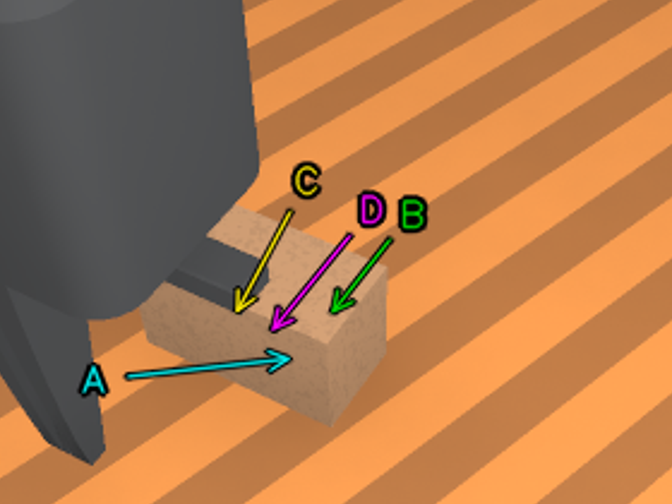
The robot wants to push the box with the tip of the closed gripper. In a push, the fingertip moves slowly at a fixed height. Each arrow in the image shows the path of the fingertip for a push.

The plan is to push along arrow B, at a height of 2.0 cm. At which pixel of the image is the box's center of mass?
(261, 306)

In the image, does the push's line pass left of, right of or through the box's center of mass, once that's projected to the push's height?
Right of it

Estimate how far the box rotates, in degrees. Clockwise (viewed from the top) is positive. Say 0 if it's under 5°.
18
